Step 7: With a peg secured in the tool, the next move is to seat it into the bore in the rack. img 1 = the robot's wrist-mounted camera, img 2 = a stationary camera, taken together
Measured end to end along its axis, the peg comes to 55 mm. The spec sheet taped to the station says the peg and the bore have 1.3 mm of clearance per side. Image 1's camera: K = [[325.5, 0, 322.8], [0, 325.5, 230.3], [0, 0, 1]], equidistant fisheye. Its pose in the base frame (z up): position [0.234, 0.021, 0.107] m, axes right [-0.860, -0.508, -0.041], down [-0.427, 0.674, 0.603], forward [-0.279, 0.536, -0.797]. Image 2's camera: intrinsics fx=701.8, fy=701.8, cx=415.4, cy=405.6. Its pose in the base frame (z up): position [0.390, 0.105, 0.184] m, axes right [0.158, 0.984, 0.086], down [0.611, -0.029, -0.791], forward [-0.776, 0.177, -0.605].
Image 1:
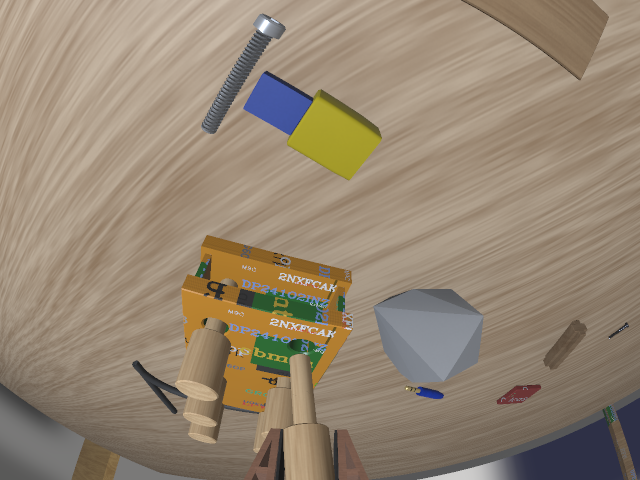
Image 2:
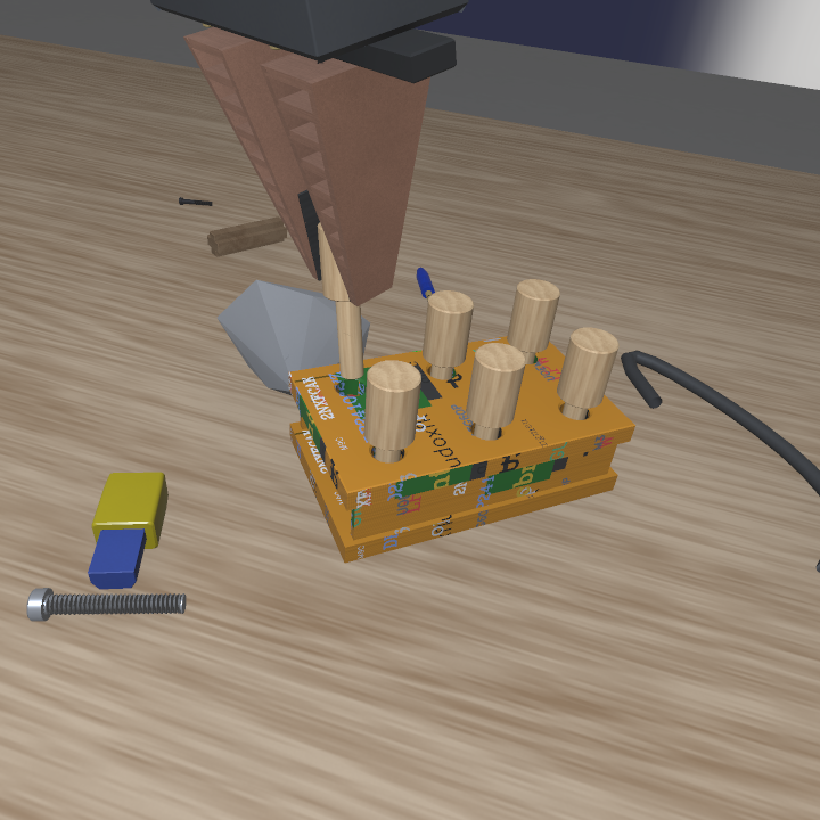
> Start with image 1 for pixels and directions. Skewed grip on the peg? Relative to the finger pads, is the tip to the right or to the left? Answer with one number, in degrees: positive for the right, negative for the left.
-6
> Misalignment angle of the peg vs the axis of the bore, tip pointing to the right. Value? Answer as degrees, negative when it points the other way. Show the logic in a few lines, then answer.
Tip at [299, 358]
30 mm back along its center line: [305, 427]
If it were straight, that would be at [293, 427]
The difference has a component of 12.5 px to the right
At about 2.82 px/mm, that's 12.5 / 2.82 = 4.4 mm
Its back end leans asin(4.4 / 30) = 8° that way, so its tip points to the left
=> -8
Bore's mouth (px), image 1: [302, 347]
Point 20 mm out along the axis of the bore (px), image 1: [297, 390]
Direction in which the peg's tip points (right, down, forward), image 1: [-0.11, -0.60, 0.79]
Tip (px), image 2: [352, 374]
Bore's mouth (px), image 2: [351, 386]
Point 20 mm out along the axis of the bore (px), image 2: [352, 339]
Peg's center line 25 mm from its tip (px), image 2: [348, 309]
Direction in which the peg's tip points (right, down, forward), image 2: [0.01, 0.86, 0.51]
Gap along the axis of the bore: 5.4 mm
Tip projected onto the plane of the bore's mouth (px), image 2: [351, 387]
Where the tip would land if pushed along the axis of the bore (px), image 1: [300, 347]
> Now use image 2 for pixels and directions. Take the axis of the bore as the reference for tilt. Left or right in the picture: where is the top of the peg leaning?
Left
